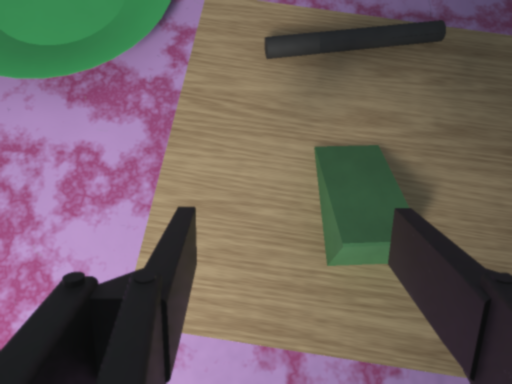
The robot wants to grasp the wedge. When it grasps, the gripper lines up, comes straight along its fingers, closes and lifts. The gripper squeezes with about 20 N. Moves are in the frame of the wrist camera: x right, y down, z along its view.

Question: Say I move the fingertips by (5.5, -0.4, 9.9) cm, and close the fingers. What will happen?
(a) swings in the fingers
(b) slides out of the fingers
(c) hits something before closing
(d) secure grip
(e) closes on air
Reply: d

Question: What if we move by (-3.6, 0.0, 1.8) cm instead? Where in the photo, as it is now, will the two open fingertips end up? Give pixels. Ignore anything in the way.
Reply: (110, 231) and (285, 232)

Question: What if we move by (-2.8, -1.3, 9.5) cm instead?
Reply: (170, 195) and (289, 196)
